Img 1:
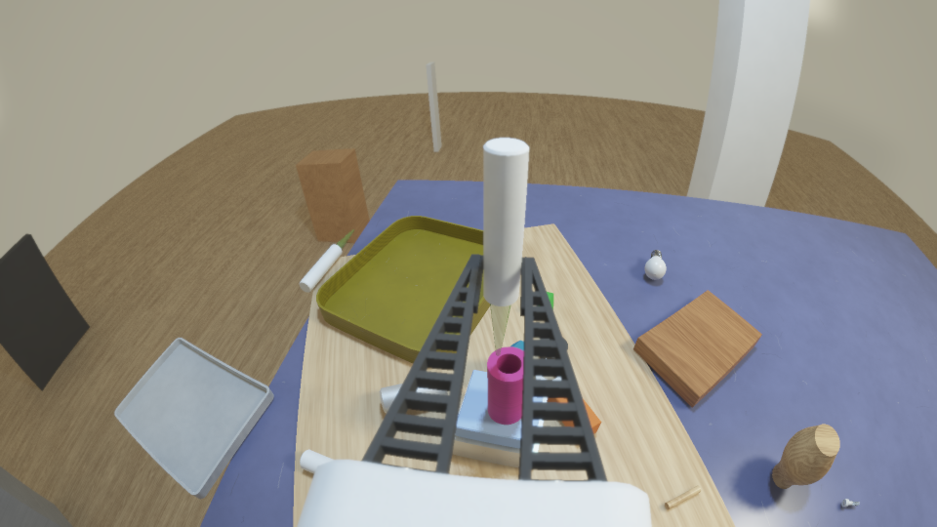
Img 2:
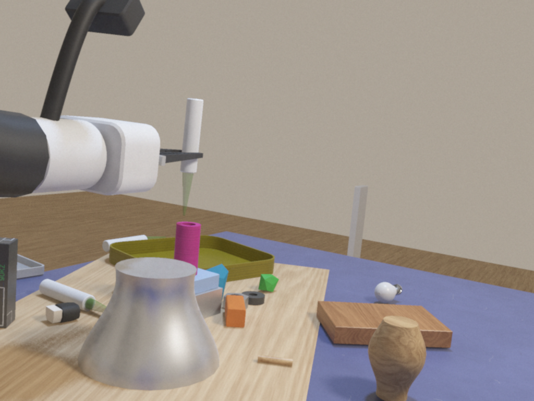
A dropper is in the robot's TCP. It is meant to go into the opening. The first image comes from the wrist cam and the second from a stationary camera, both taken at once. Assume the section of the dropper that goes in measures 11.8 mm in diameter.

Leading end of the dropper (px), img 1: (497, 354)
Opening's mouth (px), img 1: (509, 363)
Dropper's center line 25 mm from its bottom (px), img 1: (499, 325)
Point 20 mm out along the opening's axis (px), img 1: (510, 342)
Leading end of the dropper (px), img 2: (183, 215)
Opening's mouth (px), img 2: (188, 224)
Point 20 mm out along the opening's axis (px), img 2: (190, 205)
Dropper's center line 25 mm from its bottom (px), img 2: (186, 192)
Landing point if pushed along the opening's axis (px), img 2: (183, 223)
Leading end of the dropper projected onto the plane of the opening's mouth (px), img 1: (497, 363)
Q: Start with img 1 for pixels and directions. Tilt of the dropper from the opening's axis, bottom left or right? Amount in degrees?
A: 1.3° left
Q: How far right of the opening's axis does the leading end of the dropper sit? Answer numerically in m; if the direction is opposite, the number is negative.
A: -0.007
